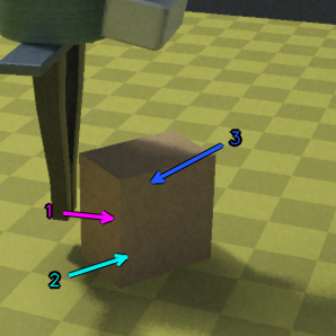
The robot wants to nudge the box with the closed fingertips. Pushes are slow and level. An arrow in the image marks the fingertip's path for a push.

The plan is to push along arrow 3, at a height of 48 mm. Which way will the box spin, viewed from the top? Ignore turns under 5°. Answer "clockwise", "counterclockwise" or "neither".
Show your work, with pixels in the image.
The push goes from [220, 145] to [153, 181].
In the image, it goes mostly left.
The center of mass is at [146, 206]. Projected to the push's height, it's at [146, 184].
The push's line passes through the center of mass.
Pushing left, through the center of mass, slides it with almost no turn.
Answer: neither
